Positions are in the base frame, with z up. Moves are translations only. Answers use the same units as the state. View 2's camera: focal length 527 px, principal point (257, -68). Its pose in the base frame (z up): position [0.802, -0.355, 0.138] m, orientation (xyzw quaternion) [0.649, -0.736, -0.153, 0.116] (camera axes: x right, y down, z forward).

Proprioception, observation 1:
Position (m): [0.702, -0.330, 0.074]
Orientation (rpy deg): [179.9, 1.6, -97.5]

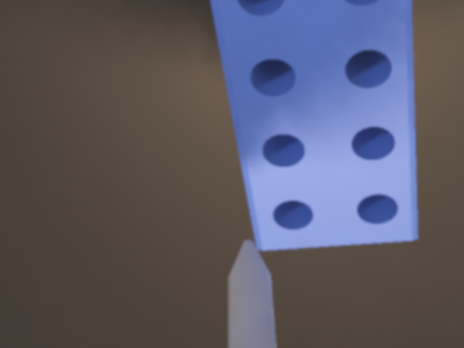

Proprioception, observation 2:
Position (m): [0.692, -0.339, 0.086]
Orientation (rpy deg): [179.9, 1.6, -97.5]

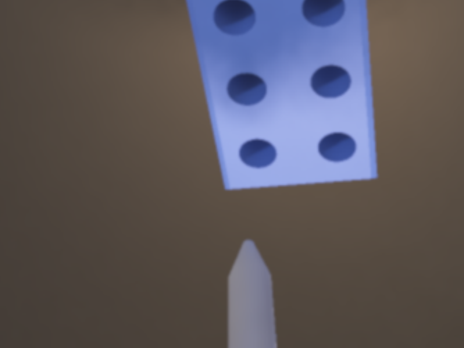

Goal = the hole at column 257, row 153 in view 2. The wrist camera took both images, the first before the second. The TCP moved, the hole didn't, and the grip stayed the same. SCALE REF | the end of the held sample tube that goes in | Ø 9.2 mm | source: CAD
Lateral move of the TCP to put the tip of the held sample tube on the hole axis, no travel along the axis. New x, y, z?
[0.690, -0.340, 0.086]
